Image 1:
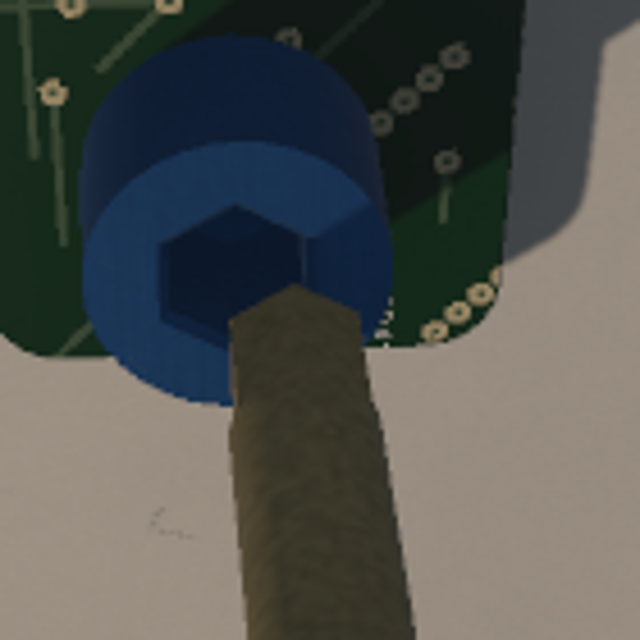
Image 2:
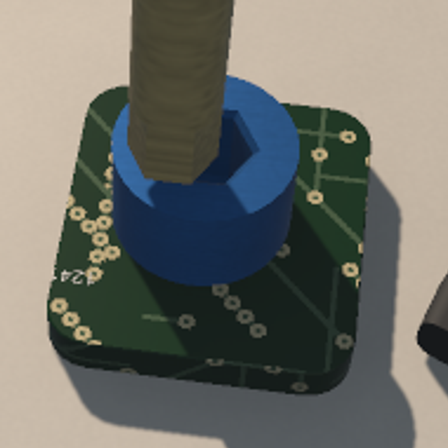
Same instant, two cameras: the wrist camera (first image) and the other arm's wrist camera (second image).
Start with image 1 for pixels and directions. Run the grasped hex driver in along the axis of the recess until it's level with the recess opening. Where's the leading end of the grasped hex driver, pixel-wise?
(291,319)

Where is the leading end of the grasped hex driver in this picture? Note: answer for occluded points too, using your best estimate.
(293,341)

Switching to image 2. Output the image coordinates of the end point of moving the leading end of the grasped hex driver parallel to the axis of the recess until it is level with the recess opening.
(171,166)

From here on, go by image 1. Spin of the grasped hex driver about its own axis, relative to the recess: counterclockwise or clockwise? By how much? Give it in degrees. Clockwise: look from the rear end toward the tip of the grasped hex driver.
0°

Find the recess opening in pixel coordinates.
(237,280)

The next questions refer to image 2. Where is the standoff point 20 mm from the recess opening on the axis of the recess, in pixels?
(213,22)

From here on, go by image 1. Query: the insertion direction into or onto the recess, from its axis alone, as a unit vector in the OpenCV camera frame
[-0.03, -0.76, 0.65]

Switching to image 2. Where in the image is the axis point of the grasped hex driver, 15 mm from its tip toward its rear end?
(178,64)

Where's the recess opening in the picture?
(205,144)

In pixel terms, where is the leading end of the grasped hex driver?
(172,153)

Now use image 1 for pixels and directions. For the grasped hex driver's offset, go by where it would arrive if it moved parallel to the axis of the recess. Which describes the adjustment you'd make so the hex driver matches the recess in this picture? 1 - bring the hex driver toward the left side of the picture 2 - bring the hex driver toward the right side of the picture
1

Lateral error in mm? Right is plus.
3.3 mm

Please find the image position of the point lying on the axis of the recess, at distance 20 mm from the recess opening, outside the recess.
(253,477)

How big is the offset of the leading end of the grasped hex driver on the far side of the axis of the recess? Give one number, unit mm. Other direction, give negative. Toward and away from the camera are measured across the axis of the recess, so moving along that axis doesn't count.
3.5

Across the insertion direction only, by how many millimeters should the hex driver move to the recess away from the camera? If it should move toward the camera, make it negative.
-3.5 mm

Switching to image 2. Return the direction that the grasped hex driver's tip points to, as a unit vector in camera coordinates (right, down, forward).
[-0.03, 0.57, 0.82]

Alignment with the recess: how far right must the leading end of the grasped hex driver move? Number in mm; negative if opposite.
3.5

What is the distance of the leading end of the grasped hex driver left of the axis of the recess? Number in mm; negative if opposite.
3.5
